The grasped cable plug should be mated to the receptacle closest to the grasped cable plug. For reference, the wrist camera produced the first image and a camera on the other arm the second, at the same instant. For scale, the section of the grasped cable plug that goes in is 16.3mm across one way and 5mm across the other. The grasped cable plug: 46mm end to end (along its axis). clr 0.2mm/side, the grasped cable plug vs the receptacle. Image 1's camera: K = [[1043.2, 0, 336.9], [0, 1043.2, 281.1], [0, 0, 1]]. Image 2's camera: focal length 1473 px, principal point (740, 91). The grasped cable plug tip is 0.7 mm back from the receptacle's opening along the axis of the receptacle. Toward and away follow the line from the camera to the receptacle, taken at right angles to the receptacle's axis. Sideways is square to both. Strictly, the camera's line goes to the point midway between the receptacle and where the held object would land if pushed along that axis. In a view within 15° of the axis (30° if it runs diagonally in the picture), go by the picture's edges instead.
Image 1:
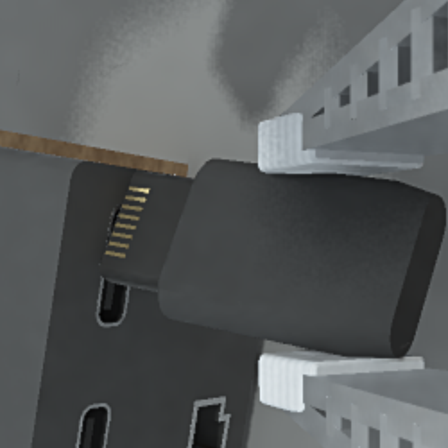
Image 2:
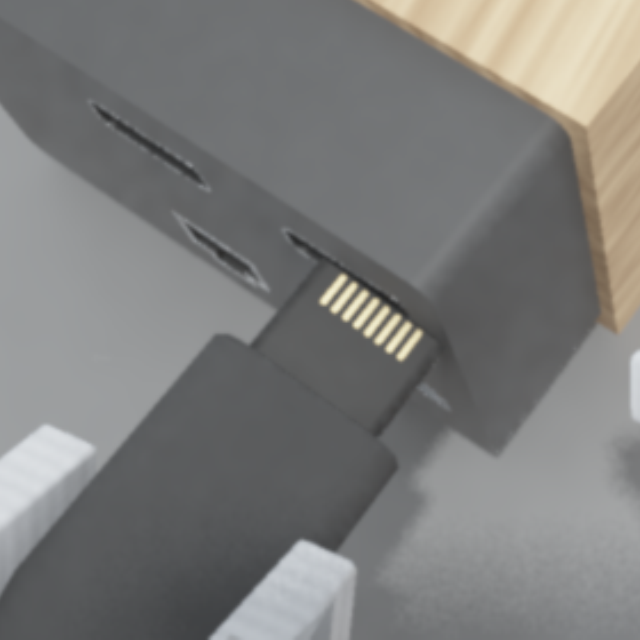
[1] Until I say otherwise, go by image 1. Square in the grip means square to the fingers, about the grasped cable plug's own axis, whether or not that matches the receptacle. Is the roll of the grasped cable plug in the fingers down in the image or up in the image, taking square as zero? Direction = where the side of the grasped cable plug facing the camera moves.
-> up

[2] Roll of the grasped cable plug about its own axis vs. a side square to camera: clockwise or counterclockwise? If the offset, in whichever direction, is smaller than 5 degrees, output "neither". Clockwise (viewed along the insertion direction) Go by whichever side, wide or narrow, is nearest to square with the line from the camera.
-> clockwise

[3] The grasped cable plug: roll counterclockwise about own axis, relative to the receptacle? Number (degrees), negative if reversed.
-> -19

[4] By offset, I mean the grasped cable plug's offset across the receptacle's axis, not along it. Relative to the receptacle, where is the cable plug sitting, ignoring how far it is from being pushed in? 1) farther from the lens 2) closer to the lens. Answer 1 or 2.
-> 2

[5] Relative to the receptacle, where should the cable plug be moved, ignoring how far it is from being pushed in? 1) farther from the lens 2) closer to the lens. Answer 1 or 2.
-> 1

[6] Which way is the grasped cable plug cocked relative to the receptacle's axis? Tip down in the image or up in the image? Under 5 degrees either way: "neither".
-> neither

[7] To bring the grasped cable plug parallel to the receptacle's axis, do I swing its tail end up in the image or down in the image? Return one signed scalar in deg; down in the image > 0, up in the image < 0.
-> +1
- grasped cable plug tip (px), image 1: (125, 226)
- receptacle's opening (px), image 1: (118, 265)
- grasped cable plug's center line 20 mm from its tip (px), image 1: (241, 246)
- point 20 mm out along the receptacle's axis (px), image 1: (232, 291)
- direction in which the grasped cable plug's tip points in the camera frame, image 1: [-0.87, -0.16, 0.47]
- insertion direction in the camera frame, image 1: [-0.87, -0.18, 0.47]
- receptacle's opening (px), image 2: (347, 275)
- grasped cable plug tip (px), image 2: (383, 305)
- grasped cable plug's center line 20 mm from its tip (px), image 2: (257, 463)
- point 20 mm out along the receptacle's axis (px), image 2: (217, 426)
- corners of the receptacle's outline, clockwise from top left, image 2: (282, 225), (402, 304), (411, 324), (294, 247)
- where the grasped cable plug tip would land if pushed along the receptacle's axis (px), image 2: (387, 300)
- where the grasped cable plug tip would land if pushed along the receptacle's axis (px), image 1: (121, 225)

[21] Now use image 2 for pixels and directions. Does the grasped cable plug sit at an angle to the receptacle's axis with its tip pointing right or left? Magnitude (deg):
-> left, 1 degree

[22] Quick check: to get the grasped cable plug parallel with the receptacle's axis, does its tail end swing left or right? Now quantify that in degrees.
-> left, 1 degree
